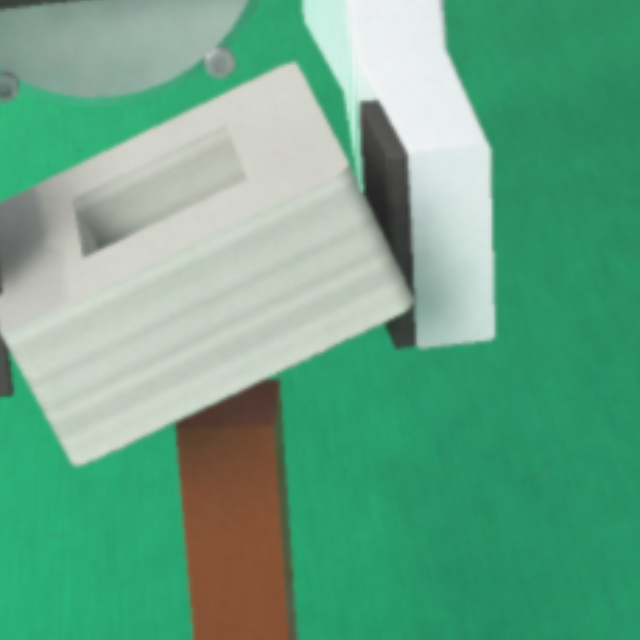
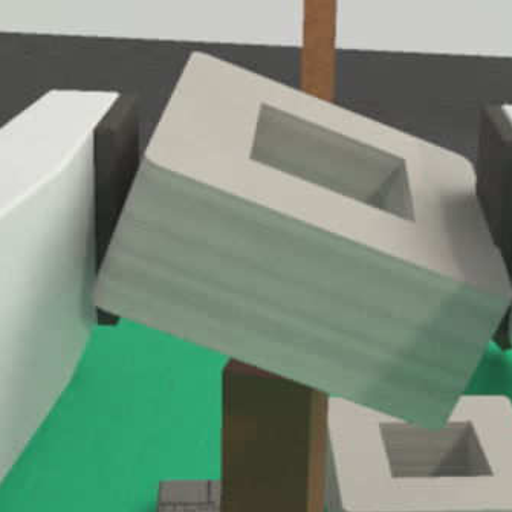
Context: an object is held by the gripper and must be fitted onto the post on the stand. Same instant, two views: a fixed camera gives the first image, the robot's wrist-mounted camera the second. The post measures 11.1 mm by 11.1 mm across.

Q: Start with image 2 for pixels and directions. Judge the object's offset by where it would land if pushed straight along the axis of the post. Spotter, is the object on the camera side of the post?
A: Yes

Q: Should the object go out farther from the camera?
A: Yes

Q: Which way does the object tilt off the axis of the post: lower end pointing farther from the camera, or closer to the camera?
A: farther

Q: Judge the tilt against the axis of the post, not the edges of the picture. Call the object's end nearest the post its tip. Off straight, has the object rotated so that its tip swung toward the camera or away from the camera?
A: Away from the camera

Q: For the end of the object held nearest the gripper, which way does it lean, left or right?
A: right

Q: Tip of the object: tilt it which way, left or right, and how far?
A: 20° to the right

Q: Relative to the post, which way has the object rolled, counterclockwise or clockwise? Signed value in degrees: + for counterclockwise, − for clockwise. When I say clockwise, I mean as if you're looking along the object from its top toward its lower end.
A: 12
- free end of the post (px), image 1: (228, 402)
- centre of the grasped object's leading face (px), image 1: (222, 318)
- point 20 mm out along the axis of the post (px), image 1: (216, 243)
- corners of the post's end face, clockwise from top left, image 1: (184, 380), (280, 378), (273, 426), (175, 427)
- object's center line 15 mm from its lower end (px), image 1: (165, 206)
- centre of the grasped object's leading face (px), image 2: (278, 281)
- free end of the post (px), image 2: (278, 355)
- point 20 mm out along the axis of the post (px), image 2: (282, 202)
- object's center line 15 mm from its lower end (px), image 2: (326, 175)
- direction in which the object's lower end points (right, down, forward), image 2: [-0.38, 0.87, 0.30]
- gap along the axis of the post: 10.2 mm
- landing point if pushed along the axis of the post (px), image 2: (276, 358)
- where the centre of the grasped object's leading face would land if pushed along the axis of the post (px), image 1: (228, 398)
